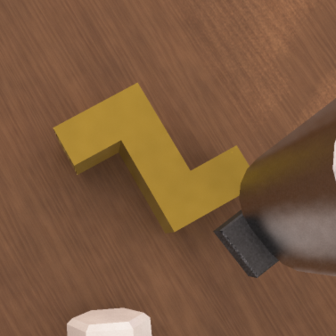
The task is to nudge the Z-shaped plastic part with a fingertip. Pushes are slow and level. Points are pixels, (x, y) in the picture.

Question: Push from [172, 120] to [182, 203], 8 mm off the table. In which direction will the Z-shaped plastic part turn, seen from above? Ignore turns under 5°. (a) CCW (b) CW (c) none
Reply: b

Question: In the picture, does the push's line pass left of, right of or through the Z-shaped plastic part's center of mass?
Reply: Right of it

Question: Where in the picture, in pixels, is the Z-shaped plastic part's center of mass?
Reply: [152, 161]

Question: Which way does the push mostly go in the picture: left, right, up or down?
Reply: down
